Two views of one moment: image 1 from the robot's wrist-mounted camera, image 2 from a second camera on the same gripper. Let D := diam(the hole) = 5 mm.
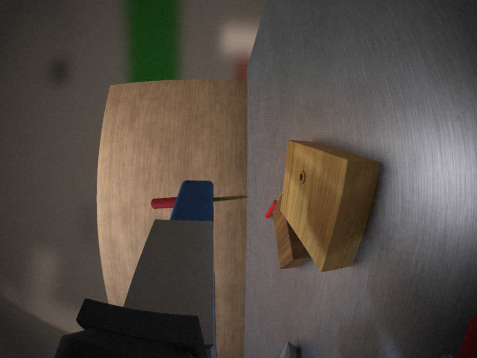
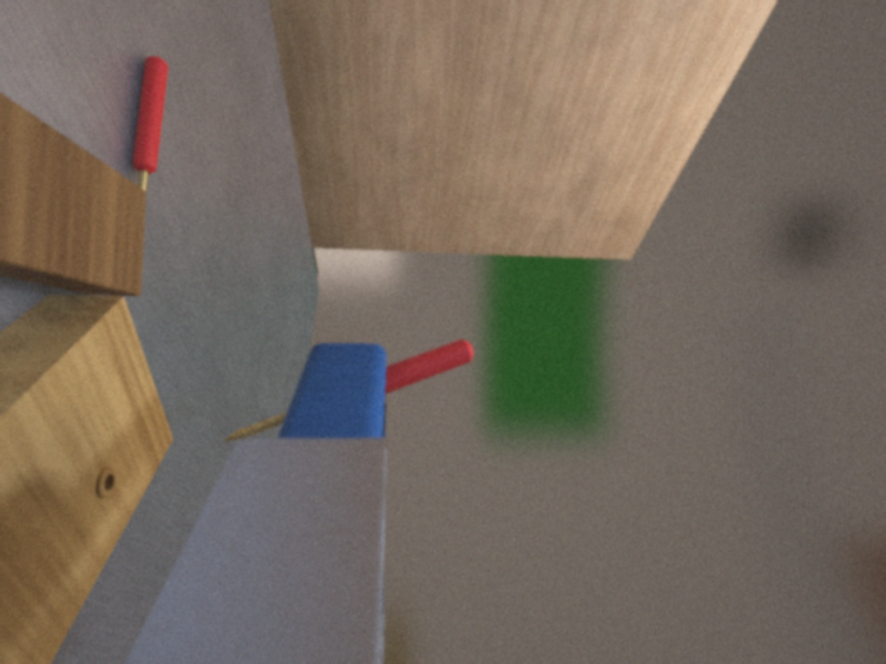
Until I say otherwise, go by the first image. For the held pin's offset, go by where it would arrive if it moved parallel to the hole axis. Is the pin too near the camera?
No
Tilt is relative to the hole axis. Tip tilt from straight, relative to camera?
21° toward the camera.
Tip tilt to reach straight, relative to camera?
21° away from the camera.
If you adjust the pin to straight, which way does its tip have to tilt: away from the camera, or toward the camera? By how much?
Away from the camera, 21 degrees
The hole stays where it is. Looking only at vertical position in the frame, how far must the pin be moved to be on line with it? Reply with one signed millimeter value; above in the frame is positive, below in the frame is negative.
+13.5 mm
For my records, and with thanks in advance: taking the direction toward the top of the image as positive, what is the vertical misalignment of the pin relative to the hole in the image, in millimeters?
-13.5 mm
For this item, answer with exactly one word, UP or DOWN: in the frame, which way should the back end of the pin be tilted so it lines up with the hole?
UP
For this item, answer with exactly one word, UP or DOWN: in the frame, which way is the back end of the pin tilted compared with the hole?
DOWN
